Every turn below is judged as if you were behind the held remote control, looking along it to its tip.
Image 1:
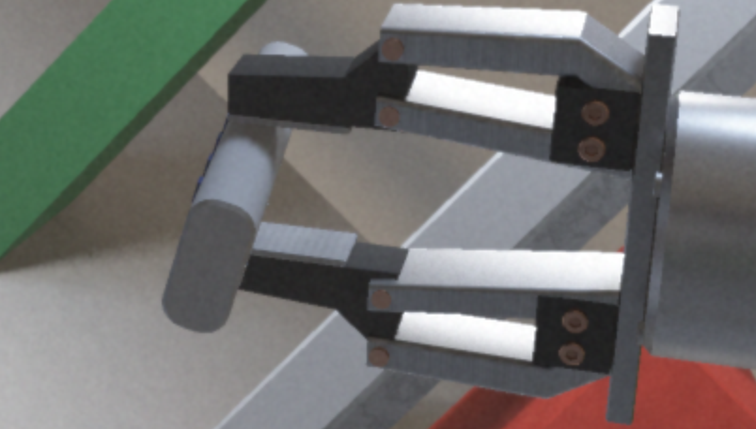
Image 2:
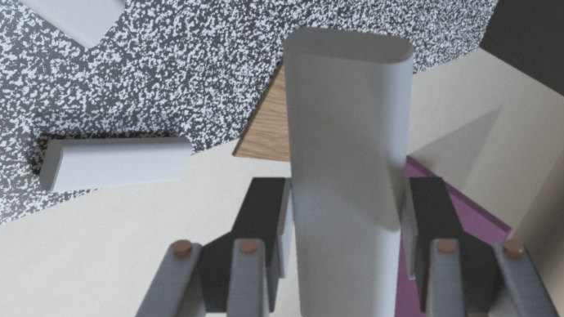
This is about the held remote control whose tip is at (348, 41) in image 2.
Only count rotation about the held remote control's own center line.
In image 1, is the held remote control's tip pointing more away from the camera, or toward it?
toward
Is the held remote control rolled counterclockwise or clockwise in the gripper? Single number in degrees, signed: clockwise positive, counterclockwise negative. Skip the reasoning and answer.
-16
